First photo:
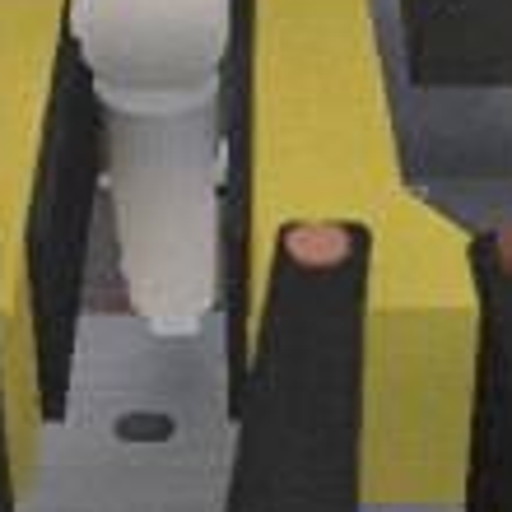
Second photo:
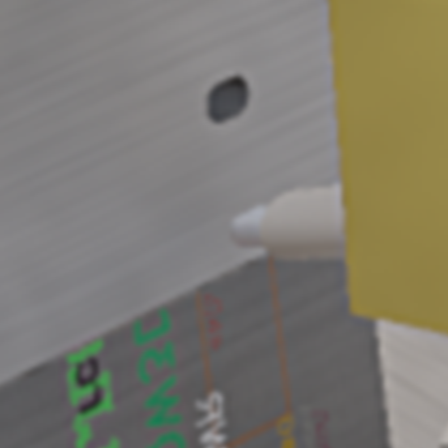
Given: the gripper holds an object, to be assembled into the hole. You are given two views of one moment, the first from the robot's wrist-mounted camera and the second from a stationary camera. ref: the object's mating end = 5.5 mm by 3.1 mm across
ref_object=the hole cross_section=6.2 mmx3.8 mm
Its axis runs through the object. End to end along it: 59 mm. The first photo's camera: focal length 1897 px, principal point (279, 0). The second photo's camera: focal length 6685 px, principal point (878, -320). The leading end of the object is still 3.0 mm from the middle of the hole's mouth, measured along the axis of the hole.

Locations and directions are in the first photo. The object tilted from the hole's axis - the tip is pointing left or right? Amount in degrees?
1° right

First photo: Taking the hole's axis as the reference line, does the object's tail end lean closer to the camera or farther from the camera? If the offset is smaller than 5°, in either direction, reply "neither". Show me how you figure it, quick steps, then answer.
Tip at (174, 325)
30 mm back along its center line: (161, 143)
If it were straight, that would be at (164, 110)
The difference has a component of 30.0 px closer to the camera
At about 7.04 px/mm, that's 30.0 / 7.04 = 4.3 mm
Its tail end leans asin(4.3 / 30) = 8° that way, so its tip points farther from the camera
Final answer: Closer

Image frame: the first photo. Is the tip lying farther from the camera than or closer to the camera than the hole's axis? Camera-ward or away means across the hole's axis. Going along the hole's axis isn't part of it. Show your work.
The first photo: tip at (174, 325), hole at (143, 427)
The second photo: tip at (246, 228), hole at (227, 99)
Let g be the gap along the axis, d the offset away from the first photo's camera, and s the offset to the right in the first photo
s ≈ 3.8 mm
In the first photo it looks 10.2 mm out along the axis: 0.64 g + 0.77 d - 0.01 s = 10.2
In the second photo it looks 11.4 mm across the axis (down is positive): 0.91 d + 0.42 s = 11.4
Solving: g = 3.0 mm, d = 10.8 mm
Final answer: Farther

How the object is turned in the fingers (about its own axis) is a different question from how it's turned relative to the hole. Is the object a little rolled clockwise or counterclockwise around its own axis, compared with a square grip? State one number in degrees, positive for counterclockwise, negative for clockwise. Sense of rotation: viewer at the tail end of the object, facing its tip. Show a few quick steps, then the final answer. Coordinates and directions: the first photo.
Across its tip, its midline runs from (152, 325) to (197, 325)
Square in the fingers, that would run from (152, 325) to (197, 325)
So it's rolled about 0°
Final answer: 0
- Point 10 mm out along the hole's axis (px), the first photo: (139, 361)
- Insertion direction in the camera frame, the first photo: [0.00, 0.79, 0.61]
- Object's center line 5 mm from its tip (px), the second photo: (288, 225)
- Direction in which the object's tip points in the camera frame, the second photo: [-0.81, 0.10, 0.57]
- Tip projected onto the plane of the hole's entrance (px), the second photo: (221, 225)
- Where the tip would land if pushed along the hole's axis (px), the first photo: (175, 344)
